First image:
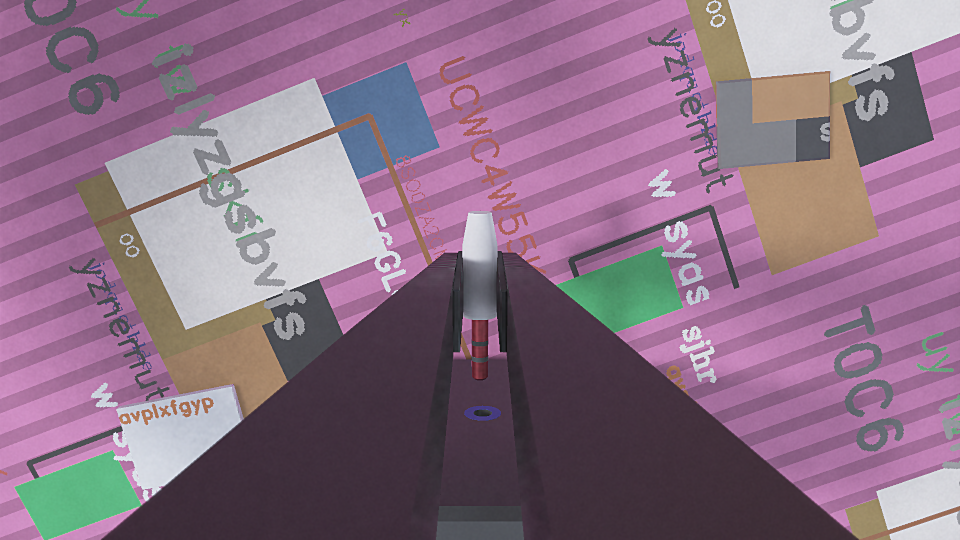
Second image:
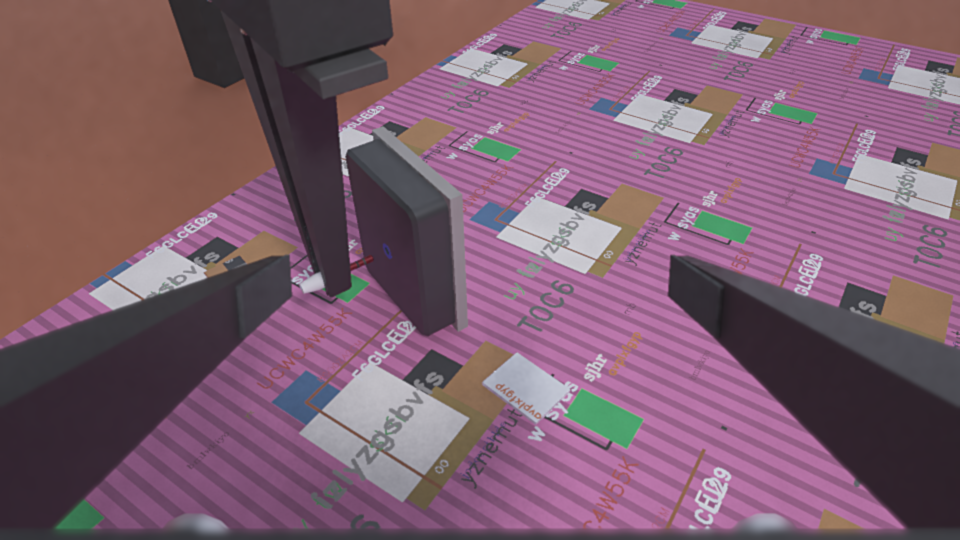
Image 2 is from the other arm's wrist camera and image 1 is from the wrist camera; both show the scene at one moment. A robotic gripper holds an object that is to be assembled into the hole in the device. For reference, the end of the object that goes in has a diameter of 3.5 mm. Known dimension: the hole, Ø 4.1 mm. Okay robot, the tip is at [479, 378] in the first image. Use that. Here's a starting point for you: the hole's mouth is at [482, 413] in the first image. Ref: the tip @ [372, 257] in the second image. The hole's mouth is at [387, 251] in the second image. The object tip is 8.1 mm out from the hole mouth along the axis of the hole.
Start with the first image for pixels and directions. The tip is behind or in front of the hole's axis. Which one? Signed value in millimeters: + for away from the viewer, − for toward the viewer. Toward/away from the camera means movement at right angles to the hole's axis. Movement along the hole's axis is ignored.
-0.5
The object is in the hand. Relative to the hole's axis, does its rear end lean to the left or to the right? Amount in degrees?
0.0°
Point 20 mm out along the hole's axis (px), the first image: [482, 324]
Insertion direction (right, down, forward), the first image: [0.00, 0.98, 0.22]
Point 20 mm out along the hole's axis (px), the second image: [349, 267]
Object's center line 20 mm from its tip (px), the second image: [333, 274]
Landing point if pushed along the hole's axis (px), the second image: [387, 251]
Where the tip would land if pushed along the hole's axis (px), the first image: [479, 413]
